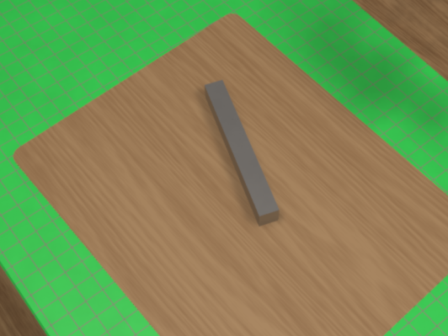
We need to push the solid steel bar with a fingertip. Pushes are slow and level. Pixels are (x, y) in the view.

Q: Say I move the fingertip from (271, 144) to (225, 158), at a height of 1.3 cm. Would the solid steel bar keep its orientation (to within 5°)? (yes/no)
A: no
